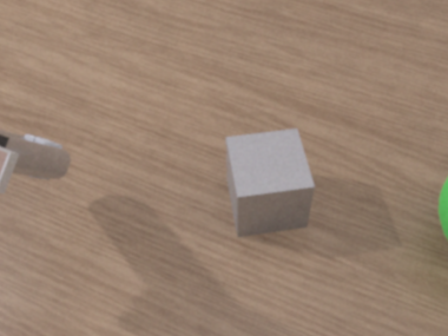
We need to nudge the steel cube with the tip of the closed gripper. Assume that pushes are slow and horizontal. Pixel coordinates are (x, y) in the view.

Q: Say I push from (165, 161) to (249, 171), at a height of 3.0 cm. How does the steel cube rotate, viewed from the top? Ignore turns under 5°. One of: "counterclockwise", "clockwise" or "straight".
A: straight
